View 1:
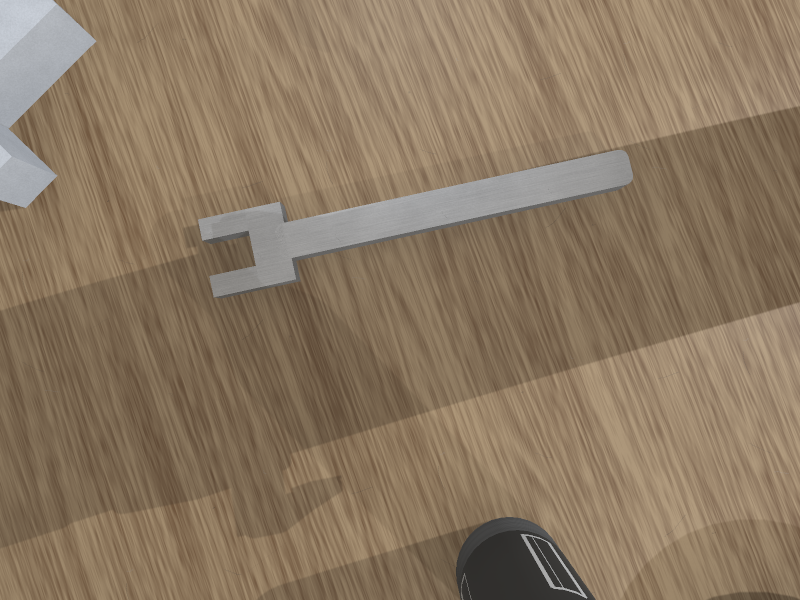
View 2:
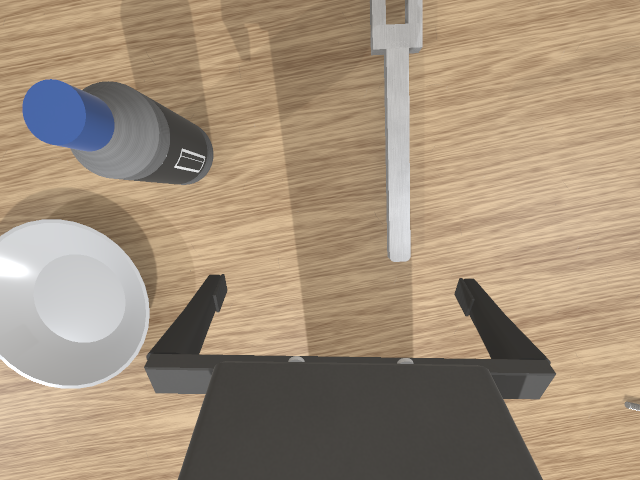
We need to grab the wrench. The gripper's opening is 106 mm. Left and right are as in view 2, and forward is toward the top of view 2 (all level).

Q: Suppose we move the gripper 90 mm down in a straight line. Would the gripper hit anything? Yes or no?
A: No
